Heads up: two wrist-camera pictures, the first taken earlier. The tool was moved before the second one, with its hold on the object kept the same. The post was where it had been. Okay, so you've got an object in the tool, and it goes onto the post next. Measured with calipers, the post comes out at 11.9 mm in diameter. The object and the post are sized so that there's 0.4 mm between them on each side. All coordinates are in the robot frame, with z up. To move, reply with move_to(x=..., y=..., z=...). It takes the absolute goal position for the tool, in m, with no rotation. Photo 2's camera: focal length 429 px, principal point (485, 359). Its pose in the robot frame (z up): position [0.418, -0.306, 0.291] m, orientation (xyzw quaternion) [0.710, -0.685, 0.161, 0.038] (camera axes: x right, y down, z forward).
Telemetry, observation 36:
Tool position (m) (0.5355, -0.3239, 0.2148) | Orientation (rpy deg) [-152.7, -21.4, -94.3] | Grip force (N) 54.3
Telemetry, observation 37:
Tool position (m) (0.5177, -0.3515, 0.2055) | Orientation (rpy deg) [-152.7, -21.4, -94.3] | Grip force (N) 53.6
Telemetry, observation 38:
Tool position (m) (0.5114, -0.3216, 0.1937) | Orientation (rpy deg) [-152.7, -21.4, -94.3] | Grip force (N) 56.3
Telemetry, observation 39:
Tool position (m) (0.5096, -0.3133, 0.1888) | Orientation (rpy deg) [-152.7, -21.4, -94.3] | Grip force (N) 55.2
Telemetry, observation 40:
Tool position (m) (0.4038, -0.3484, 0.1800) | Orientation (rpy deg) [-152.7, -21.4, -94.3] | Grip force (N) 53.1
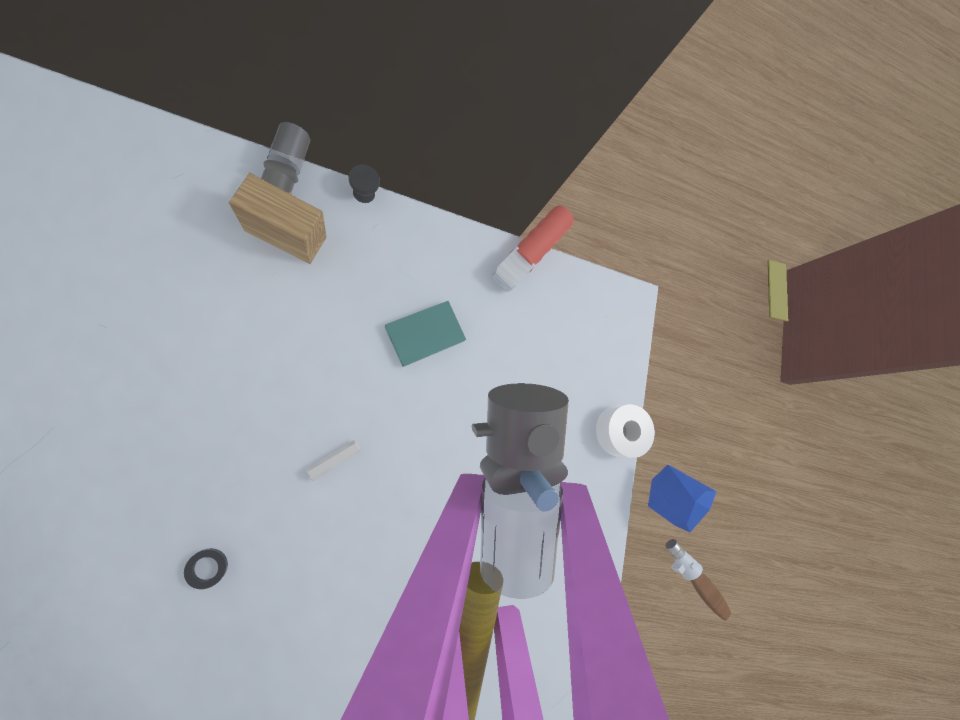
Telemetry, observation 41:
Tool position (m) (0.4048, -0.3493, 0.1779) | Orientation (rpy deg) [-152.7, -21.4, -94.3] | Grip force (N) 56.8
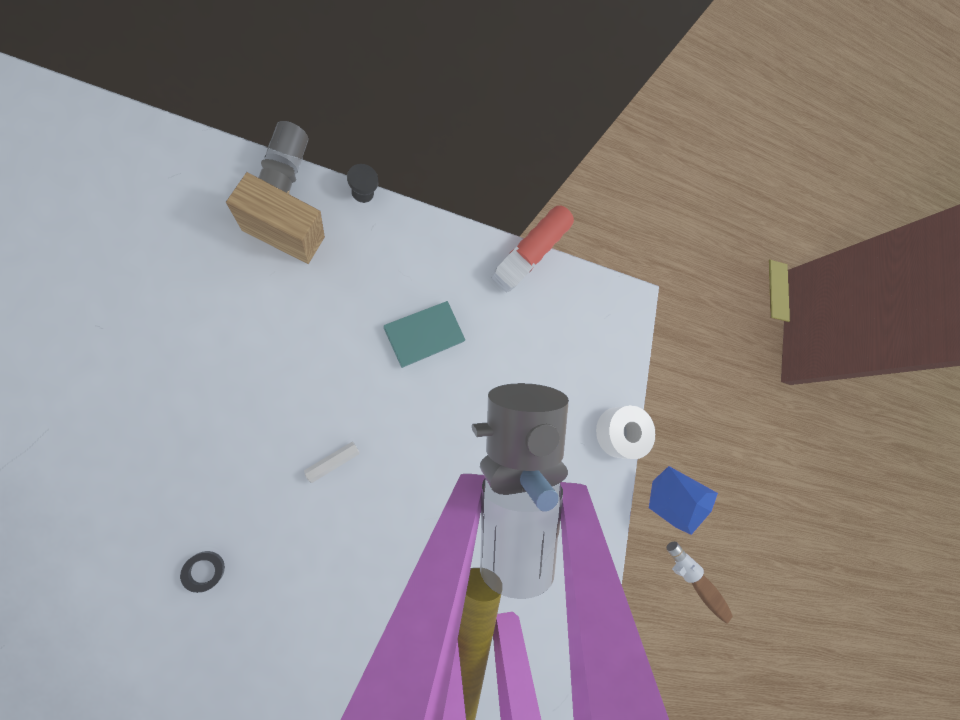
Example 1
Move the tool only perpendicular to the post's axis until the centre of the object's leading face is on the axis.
move_to(x=0.4062, y=-0.3411, z=0.1755)
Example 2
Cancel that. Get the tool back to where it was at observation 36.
move_to(x=0.5355, y=-0.3239, z=0.2148)
